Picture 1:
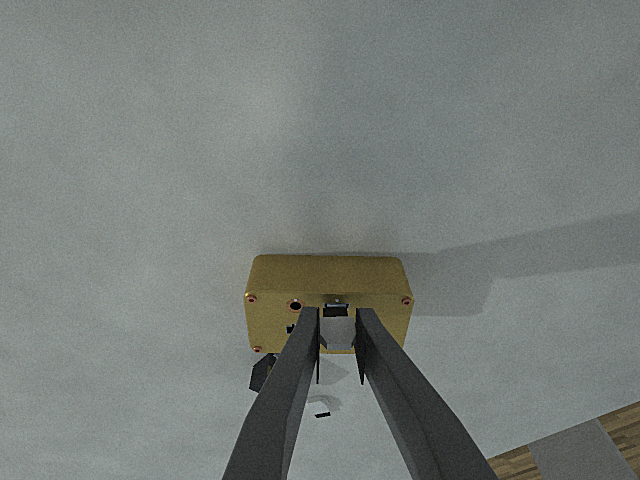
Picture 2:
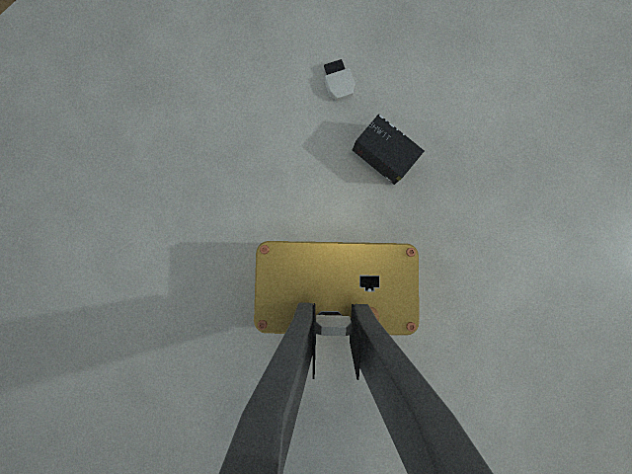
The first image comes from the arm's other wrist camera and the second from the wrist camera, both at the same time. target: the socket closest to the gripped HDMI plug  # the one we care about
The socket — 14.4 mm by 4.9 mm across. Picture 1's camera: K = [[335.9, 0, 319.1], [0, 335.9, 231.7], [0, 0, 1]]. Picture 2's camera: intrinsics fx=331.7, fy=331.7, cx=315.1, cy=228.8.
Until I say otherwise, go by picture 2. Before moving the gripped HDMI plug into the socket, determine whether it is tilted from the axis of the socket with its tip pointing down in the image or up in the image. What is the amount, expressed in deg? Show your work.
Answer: Tip at [332, 317]
20 mm back along its center line: [333, 327]
If it were straight, that would be at [334, 324]
The difference has a component of 2.8 px down in the image
At about 1.88 px/mm, that's 2.8 / 1.88 = 1.5 mm
Its back end leans asin(1.5 / 20) = 4° that way, so its tip points up in the image
Answer: up, 4 degrees
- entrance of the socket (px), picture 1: [336, 306]
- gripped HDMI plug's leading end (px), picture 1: [334, 310]
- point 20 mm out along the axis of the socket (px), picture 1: [338, 333]
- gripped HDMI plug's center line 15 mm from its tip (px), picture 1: [336, 329]
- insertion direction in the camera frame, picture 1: [0.00, -0.55, 0.83]
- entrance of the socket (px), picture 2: [329, 316]
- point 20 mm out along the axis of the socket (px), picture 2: [331, 322]
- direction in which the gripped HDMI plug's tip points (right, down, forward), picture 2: [0.02, 0.00, 1.00]
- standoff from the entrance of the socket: 3.1 mm
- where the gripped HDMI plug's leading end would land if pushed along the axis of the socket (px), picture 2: [331, 316]
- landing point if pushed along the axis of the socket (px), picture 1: [334, 306]
